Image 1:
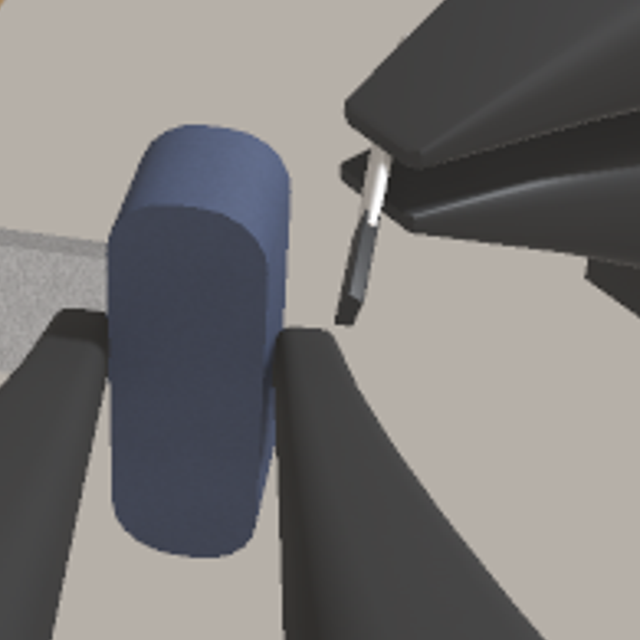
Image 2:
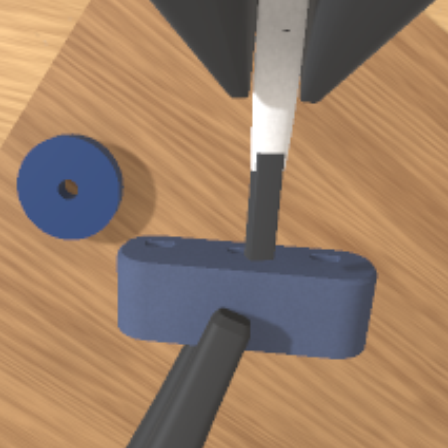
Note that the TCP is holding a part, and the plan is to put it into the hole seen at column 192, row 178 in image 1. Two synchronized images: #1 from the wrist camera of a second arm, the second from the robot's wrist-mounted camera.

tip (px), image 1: [349, 311]
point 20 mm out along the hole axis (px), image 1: [225, 89]
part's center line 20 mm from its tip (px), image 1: [368, 219]
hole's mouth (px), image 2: [159, 244]
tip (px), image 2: [260, 258]
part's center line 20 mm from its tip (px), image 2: [270, 140]
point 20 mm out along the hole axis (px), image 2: [161, 145]
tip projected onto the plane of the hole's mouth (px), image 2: [257, 289]
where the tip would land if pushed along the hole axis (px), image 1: [343, 342]
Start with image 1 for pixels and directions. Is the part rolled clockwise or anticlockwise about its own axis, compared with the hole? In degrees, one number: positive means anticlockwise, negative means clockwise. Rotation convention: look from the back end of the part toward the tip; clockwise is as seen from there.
16
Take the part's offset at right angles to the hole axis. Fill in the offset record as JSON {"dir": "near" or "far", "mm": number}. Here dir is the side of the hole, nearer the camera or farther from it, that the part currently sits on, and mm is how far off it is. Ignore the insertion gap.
{"dir": "far", "mm": 17}
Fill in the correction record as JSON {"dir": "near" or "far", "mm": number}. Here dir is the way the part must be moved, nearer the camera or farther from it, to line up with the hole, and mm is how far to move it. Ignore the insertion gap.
{"dir": "near", "mm": 17}
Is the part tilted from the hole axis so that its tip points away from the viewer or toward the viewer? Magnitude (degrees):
0°
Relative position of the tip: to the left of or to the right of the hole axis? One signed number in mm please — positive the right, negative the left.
22
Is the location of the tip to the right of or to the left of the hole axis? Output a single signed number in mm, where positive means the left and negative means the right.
-22
